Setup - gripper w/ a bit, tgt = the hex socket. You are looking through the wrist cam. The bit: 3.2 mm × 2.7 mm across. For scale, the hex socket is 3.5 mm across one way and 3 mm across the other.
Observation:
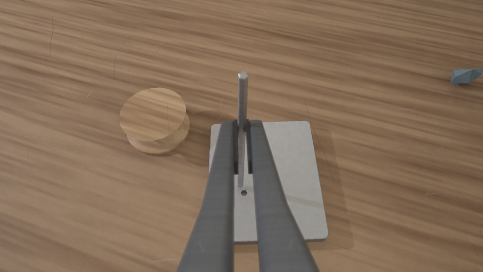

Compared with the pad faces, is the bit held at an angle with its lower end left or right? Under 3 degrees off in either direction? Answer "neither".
neither
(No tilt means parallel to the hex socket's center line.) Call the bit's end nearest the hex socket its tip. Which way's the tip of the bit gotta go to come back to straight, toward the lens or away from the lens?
Toward
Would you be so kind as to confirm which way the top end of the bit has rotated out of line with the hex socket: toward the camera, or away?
Toward
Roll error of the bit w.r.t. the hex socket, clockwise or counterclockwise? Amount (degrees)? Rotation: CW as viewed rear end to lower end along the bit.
Unclear from this view: probably between 25.0 degrees clockwise and 15.0 degrees counterclockwise. A closer look or another angle would help.
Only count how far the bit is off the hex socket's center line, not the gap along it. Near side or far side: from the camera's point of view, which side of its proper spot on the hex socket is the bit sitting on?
Far side
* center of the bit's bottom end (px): (240, 185)
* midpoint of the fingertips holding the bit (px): (241, 125)
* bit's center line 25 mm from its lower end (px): (240, 162)
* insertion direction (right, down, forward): [0.02, 0.55, 0.84]
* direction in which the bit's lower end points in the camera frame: [-0.02, 0.53, 0.85]
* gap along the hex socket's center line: 1.6 mm
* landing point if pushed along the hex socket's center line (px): (240, 186)
